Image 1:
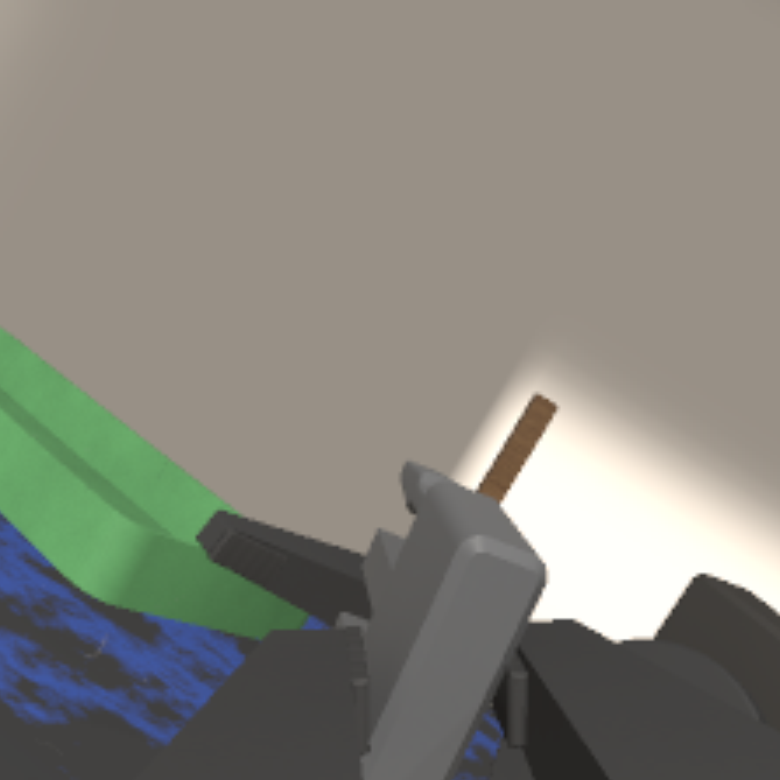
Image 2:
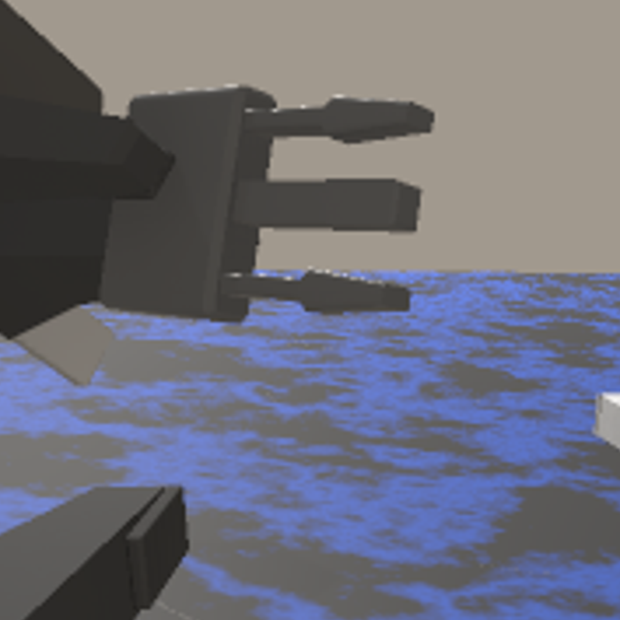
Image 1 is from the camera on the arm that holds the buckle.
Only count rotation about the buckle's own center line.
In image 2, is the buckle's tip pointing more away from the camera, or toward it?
toward
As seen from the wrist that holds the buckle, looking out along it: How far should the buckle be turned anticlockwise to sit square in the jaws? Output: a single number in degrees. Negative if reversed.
24
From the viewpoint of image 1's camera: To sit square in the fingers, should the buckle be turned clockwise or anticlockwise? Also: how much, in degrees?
24° anticlockwise
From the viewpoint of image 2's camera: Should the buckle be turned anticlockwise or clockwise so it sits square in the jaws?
clockwise
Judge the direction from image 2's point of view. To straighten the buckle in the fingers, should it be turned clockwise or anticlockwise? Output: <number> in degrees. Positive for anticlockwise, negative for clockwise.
-24
